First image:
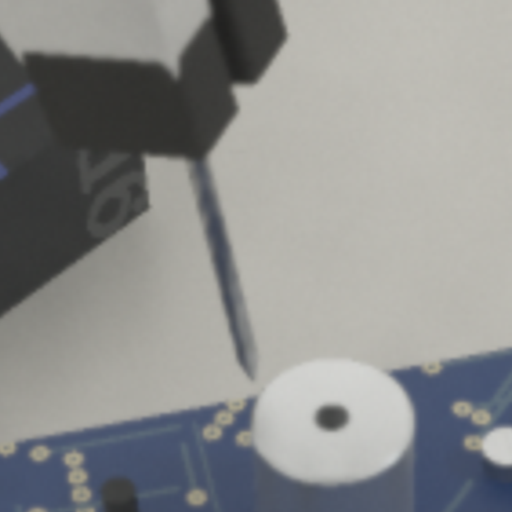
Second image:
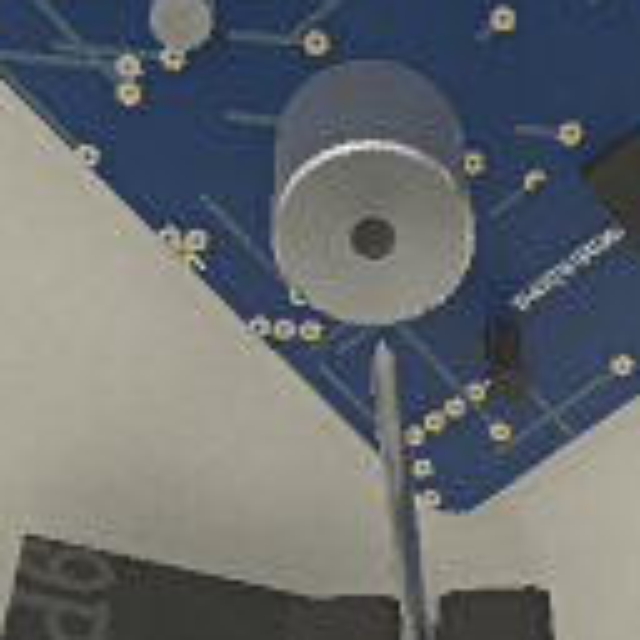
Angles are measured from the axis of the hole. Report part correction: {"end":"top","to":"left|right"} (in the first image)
{"end":"top","to":"right"}
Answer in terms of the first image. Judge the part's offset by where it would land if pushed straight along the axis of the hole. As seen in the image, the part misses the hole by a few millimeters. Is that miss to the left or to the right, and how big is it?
To the left, 7 mm
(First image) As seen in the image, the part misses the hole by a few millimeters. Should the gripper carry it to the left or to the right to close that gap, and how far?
To the right, 7 mm
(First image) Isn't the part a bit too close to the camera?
No
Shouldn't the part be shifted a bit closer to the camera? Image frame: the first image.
Yes
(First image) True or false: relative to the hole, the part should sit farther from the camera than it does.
False
